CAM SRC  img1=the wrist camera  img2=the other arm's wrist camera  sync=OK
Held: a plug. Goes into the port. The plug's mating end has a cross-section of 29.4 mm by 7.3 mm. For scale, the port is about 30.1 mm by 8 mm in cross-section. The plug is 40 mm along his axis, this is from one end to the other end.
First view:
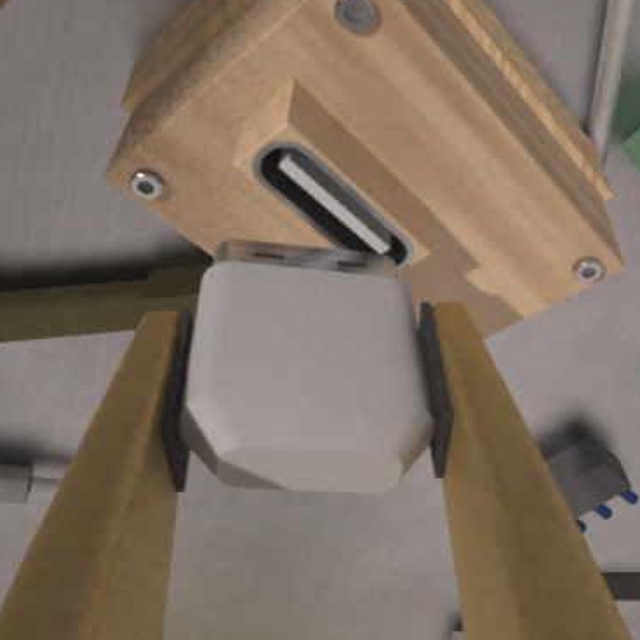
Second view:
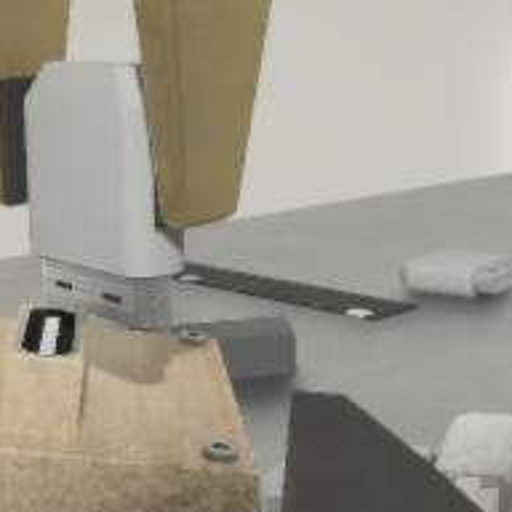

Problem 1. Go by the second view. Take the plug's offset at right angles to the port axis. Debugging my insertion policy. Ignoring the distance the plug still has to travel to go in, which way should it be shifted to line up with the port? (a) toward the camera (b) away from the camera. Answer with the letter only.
a
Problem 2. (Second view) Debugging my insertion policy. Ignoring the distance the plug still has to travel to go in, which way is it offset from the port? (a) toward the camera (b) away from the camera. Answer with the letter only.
b
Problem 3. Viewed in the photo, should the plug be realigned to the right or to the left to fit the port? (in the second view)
Left
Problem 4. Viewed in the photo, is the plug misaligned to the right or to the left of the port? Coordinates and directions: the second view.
Right
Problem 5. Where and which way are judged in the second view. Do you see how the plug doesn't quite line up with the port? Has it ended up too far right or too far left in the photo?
It's ended up too far right.
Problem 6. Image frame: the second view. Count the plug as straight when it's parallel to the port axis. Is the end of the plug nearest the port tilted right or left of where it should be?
right
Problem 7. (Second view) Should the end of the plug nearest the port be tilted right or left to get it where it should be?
left
